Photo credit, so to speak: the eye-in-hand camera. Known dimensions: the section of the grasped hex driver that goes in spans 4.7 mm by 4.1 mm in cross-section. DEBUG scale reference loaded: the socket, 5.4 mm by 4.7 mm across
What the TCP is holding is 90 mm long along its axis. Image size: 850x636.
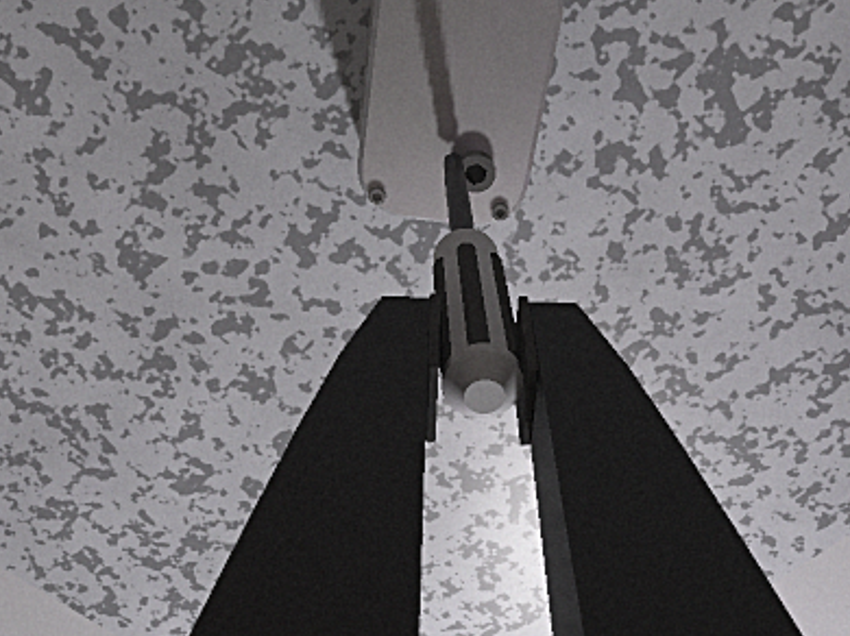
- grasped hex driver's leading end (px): (453, 161)
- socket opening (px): (475, 174)
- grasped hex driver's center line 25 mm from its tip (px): (459, 206)
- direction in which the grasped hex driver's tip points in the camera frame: [-0.01, -0.48, 0.88]
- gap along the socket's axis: 0 mm
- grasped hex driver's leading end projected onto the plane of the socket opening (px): (453, 160)
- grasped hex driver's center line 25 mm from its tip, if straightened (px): (453, 206)
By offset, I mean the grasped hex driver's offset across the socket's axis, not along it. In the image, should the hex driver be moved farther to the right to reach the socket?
Yes
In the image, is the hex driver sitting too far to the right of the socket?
No
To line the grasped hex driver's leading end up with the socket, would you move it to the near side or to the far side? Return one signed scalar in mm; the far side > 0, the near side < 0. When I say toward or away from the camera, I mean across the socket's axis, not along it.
4
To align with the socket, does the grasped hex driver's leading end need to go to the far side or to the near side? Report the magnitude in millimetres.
4 mm to the far side
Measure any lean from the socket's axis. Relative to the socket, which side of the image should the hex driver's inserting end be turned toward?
Right
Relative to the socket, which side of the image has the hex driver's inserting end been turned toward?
Left
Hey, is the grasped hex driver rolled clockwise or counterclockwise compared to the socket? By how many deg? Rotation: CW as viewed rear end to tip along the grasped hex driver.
5.8° counterclockwise
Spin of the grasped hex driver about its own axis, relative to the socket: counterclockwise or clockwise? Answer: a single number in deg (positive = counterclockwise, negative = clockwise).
5.8
